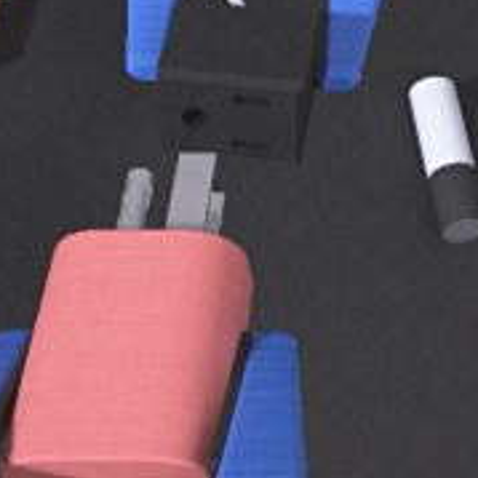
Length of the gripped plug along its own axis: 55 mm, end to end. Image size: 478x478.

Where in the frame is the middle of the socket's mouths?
(225, 121)

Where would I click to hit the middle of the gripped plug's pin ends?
(174, 174)

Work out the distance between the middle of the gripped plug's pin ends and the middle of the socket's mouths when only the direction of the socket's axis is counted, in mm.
19 mm

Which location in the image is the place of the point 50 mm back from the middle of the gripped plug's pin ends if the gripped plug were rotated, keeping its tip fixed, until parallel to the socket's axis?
(99, 430)

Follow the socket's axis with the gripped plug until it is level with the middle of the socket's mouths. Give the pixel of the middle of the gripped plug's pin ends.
(197, 98)

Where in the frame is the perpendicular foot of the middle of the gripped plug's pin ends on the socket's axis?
(205, 196)

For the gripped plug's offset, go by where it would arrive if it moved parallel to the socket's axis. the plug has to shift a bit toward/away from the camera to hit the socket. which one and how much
away, 4 mm

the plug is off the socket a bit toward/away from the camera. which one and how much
toward, 4 mm

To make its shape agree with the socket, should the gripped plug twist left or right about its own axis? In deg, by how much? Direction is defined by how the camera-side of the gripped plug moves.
right, 5°

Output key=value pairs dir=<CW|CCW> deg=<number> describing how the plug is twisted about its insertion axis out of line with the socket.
dir=CCW deg=5

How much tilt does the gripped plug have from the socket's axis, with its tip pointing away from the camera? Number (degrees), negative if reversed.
-8

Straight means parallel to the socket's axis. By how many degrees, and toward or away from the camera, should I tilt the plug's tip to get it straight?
8 degrees, away from the camera.

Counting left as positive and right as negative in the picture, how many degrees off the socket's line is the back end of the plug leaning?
-5°

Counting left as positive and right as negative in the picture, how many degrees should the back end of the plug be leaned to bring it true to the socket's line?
5°

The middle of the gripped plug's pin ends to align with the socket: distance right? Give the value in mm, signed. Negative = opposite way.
+6

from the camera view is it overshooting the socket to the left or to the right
to the left
